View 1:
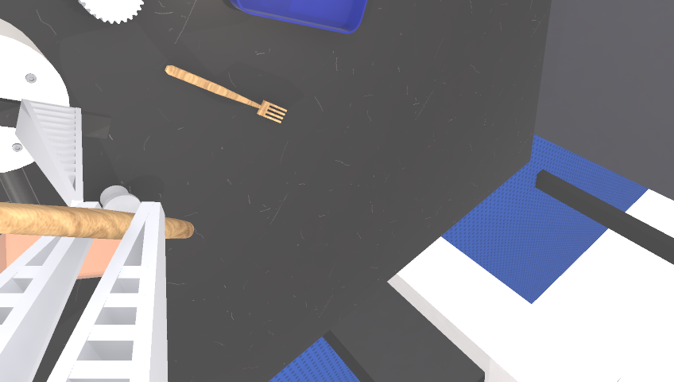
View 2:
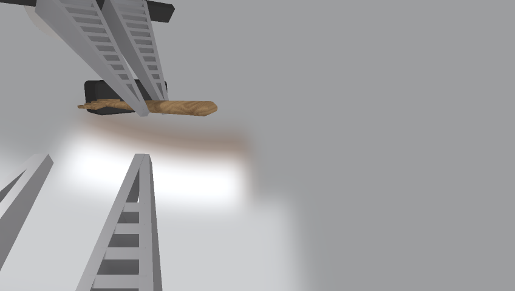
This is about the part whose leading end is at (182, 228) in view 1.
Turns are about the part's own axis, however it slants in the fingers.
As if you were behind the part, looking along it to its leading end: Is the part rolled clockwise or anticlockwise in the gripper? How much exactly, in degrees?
Clockwise, 13.8°
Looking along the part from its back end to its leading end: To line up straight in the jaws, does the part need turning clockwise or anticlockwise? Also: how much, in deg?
Anticlockwise, 13.8°
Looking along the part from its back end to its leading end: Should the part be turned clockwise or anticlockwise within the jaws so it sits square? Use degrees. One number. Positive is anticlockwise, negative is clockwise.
13.8
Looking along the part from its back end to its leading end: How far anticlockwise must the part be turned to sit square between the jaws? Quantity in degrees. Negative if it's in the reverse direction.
13.8
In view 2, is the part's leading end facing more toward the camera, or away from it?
Toward
